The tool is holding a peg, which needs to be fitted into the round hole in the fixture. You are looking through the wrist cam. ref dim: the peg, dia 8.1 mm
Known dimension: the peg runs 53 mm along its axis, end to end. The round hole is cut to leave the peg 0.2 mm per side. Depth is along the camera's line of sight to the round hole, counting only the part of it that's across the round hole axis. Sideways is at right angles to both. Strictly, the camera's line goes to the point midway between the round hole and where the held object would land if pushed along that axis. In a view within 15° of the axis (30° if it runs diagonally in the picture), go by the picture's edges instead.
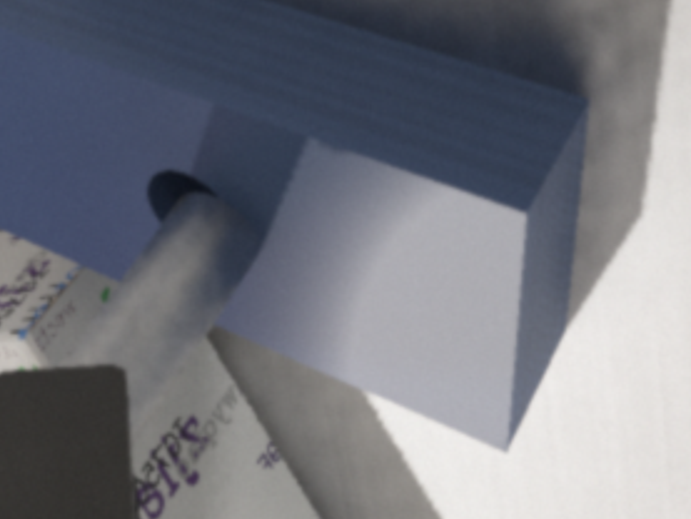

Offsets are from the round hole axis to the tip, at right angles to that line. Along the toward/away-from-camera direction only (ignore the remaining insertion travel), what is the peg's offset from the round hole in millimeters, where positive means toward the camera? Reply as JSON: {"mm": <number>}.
{"mm": 1.4}
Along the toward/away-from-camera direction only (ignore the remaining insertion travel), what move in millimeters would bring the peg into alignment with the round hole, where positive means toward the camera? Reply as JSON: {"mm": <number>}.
{"mm": -1.4}
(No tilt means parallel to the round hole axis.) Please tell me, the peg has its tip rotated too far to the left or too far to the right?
Too far to the left.
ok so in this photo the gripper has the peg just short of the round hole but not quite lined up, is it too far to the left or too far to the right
too far to the right
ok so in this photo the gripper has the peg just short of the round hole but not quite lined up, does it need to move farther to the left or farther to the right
farther to the left
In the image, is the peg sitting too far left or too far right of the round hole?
Right
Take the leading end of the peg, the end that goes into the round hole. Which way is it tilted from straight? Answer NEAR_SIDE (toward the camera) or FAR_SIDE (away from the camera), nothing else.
NEAR_SIDE
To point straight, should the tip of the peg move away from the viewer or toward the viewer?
away
